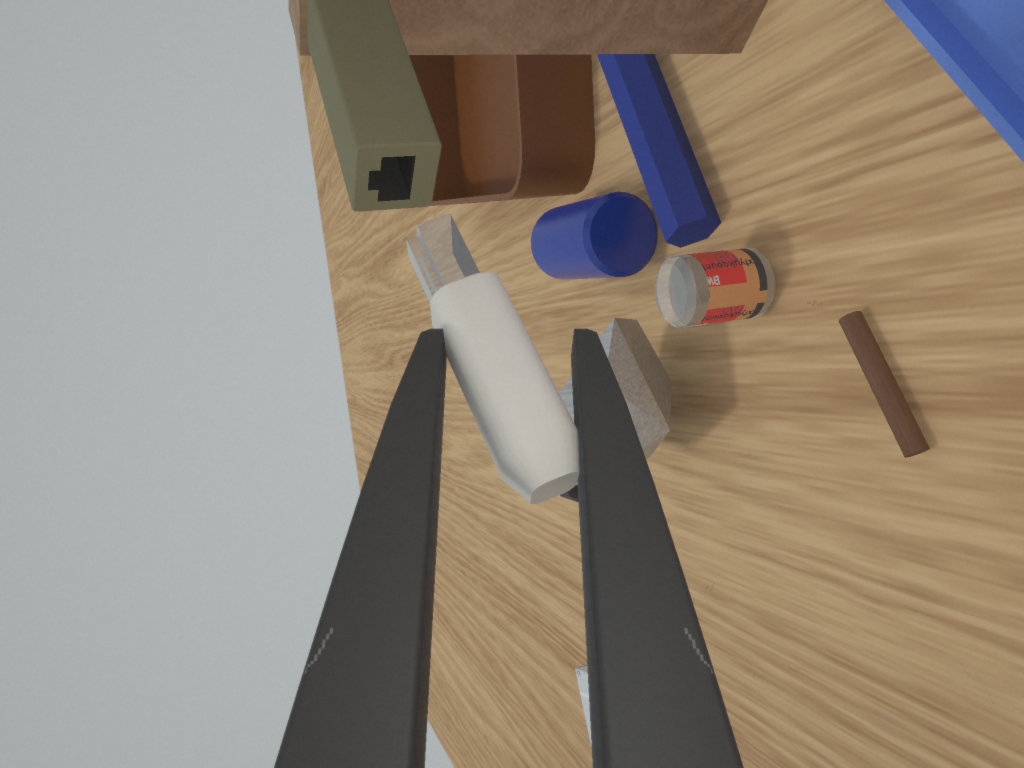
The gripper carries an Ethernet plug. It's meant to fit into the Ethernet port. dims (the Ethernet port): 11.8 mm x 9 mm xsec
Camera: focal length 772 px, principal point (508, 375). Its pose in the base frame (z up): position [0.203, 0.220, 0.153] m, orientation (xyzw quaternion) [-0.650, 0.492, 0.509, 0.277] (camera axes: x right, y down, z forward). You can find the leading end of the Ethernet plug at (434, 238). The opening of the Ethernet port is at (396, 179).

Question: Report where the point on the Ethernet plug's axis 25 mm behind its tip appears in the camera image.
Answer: (485, 344)
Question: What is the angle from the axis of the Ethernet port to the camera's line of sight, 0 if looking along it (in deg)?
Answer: 45
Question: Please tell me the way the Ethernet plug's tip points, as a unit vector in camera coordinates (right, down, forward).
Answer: [-0.40, -0.82, 0.42]
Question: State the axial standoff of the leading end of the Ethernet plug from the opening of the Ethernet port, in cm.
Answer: 1.9
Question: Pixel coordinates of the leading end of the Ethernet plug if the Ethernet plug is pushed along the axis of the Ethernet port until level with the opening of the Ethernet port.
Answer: (411, 167)
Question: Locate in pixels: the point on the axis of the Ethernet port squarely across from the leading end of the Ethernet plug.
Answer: (418, 249)
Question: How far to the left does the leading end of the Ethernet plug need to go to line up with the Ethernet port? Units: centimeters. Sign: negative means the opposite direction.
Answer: 0.4
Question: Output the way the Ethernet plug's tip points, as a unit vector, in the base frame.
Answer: [0.59, 0.80, 0.12]
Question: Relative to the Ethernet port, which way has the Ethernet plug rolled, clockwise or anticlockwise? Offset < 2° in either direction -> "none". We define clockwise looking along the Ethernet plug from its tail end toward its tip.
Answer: anticlockwise
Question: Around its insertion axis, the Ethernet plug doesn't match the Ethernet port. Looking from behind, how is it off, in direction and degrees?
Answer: Counter-clockwise by 11°
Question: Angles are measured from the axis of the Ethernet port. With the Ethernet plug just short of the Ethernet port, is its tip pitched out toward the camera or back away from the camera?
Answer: Out toward the camera
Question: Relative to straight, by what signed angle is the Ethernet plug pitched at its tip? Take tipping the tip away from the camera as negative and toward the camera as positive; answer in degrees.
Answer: +3°
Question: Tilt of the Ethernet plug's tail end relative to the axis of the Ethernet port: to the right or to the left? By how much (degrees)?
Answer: 6° right
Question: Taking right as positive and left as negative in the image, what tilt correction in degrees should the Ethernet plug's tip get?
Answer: 6°
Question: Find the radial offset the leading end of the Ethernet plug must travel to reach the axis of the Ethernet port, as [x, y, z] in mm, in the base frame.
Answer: [-2.4, 1.7, 2.8]
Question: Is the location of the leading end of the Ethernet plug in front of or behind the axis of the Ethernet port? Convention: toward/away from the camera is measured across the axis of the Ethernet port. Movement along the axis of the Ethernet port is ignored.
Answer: in front
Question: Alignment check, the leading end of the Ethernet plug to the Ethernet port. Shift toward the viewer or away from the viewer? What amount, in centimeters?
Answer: 0.2 cm away
